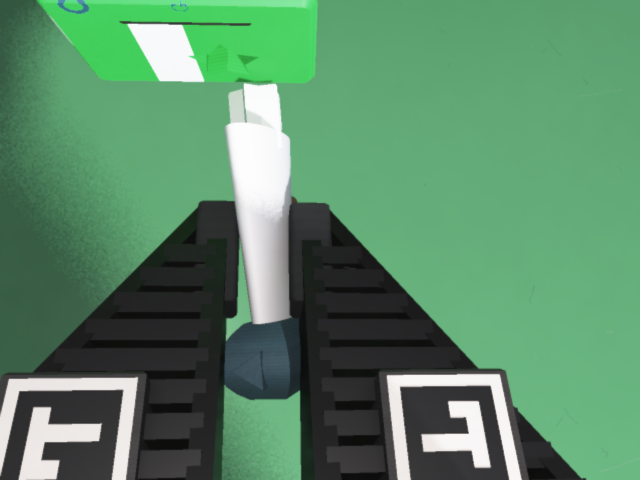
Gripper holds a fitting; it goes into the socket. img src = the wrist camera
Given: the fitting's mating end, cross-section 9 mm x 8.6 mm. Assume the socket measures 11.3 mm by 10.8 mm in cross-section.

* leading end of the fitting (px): [255, 90]
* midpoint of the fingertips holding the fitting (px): [264, 212]
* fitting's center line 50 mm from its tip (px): [279, 380]
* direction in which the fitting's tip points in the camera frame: [-0.08, -1.00, 0.04]
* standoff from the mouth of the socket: 1.0 mm
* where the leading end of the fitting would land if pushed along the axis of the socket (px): [255, 84]
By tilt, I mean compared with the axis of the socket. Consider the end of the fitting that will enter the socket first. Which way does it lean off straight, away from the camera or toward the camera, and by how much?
Toward the camera, 6°
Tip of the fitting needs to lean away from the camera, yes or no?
Yes
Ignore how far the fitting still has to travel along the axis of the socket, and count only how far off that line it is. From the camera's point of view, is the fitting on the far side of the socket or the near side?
The far side
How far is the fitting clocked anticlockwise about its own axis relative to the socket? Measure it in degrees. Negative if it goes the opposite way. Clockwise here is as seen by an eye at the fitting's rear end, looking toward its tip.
20
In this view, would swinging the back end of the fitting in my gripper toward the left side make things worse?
No
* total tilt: 8 deg
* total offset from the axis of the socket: 9.7 mm
